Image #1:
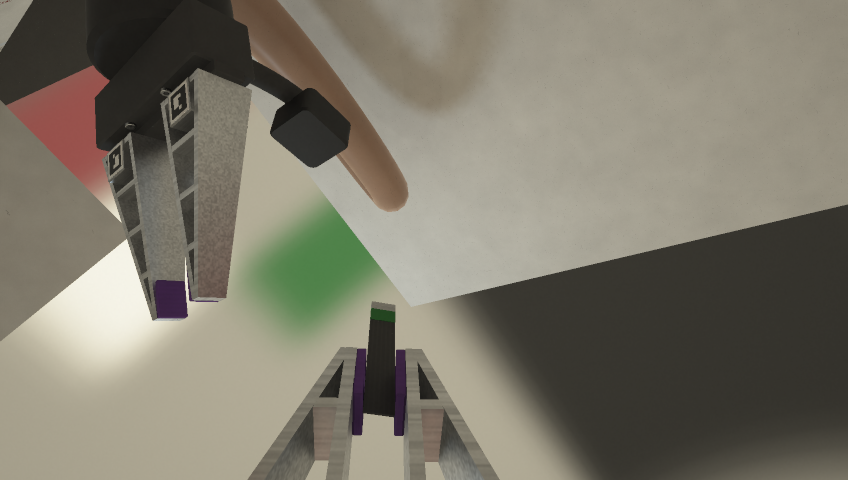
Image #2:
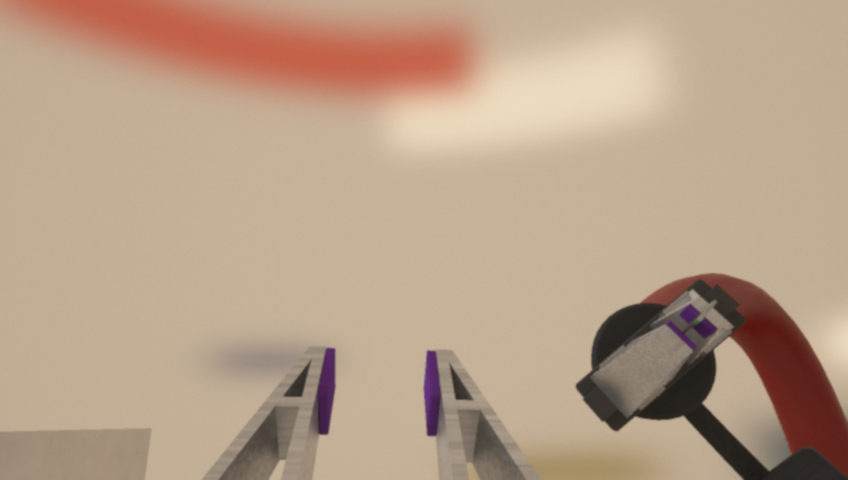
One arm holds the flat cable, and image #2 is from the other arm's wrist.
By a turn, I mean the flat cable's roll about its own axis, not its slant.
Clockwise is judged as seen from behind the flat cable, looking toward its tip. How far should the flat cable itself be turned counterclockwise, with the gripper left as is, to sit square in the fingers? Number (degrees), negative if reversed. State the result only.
9
